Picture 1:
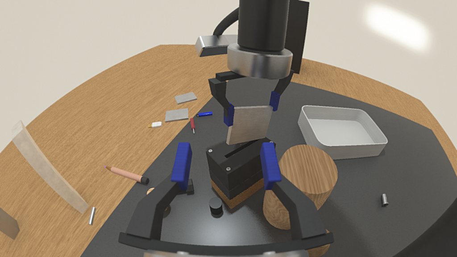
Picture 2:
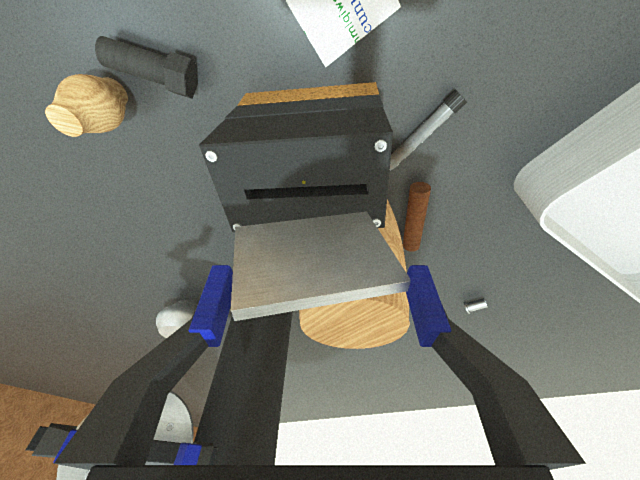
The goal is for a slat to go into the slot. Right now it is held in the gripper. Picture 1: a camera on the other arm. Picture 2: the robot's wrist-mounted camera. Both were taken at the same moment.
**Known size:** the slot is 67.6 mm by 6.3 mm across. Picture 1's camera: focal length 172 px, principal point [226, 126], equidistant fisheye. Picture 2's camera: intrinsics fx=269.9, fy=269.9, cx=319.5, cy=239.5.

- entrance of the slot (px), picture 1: [243, 146]
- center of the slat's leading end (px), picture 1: [247, 140]
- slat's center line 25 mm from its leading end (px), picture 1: [250, 124]
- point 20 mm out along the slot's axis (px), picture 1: [243, 136]
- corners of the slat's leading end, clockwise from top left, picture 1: [226, 142], [262, 136], [265, 137], [228, 145]
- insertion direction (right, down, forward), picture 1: [0.06, 0.82, 0.58]
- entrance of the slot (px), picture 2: [305, 192]
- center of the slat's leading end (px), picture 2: [303, 223]
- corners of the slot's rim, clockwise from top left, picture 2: [243, 190], [368, 184], [367, 194], [246, 199]
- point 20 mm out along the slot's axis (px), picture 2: [301, 213]
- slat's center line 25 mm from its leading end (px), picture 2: [313, 255]
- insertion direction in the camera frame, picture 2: [0.06, -0.65, 0.75]
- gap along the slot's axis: 18.0 mm
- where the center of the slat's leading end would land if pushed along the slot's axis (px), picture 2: [307, 204]
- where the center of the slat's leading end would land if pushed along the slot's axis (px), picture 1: [246, 149]

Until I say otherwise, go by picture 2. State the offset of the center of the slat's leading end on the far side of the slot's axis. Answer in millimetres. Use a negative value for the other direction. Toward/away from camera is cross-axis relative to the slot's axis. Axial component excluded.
7.4

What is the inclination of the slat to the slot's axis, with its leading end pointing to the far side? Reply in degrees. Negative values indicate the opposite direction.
6

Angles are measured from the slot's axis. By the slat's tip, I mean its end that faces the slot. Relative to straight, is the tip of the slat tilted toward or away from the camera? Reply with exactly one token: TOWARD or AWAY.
AWAY

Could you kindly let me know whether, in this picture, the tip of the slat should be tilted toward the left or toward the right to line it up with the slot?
The tip should be tilted toward the right.

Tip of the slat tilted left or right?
Left

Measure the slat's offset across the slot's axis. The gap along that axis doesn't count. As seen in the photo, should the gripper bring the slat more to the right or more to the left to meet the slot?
It should bring it more to the left.

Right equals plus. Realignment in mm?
-2.4 mm

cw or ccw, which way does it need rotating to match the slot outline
ccw

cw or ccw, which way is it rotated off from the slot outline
cw
